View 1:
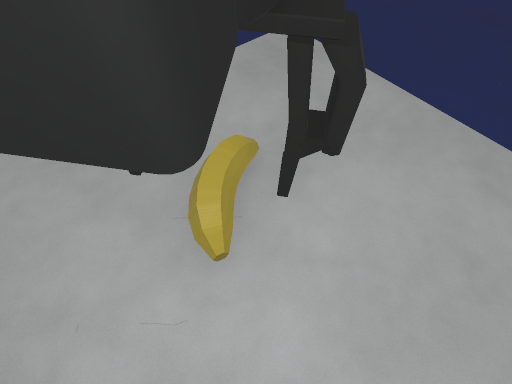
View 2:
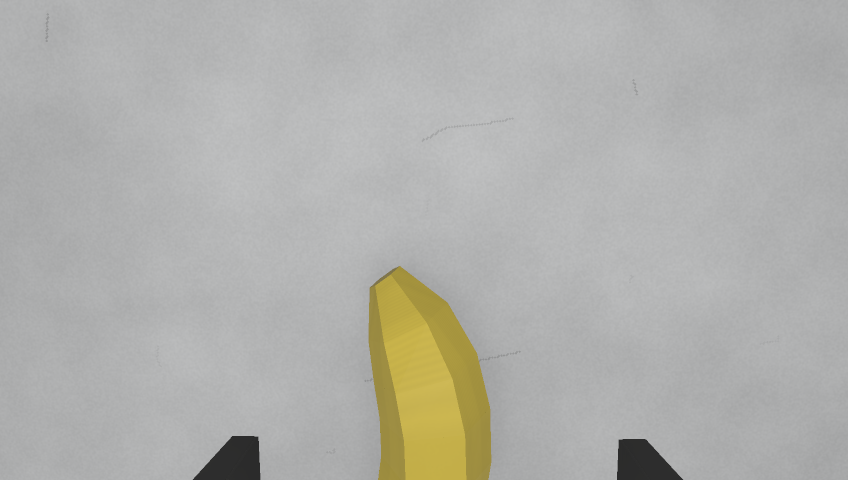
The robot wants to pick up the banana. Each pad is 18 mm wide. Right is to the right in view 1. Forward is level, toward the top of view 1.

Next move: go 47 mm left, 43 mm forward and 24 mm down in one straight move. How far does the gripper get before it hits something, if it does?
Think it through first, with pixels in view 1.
Path of the gripper's tip: (211, 173) to (155, 145)
Height above the table: 27 mm to 3 mm
After 31 mm, a finger hits the banana at (245, 156).
Answer: About 31 mm
